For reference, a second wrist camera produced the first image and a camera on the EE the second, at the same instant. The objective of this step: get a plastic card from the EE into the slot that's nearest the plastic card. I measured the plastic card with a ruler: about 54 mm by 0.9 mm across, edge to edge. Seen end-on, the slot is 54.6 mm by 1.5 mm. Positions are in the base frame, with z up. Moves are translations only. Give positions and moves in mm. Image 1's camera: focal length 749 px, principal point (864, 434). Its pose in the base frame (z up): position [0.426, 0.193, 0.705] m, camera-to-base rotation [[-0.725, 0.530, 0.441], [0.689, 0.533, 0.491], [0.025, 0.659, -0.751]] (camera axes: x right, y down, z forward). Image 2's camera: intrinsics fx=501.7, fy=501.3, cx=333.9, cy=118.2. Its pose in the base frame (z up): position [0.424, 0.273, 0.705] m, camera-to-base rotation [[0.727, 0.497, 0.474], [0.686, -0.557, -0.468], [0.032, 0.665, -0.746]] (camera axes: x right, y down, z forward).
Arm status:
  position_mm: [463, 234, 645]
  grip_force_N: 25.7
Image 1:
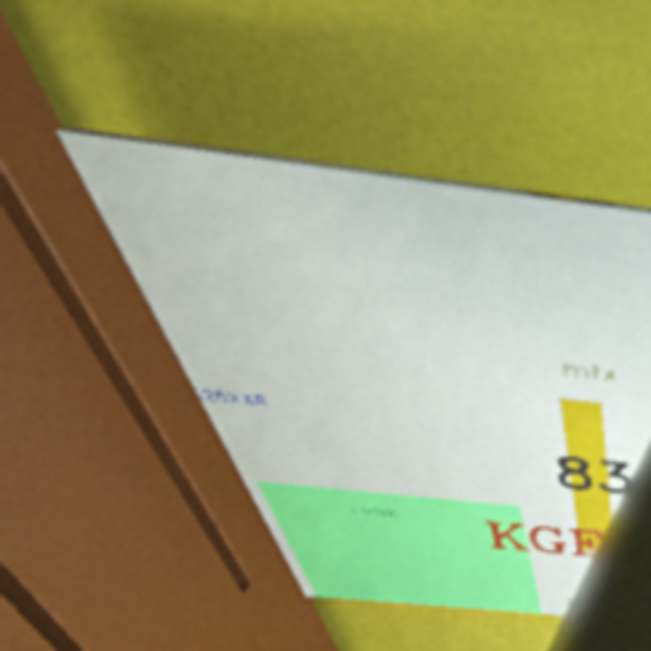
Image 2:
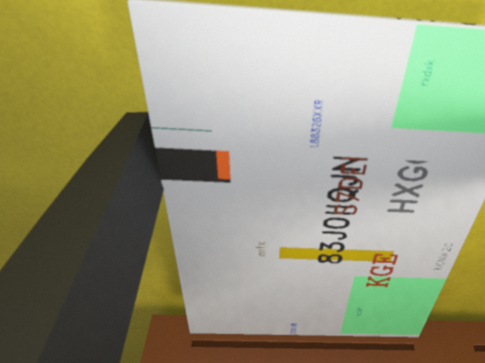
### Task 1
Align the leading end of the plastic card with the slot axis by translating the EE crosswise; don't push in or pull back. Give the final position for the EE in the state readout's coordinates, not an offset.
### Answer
[463, 234, 645]
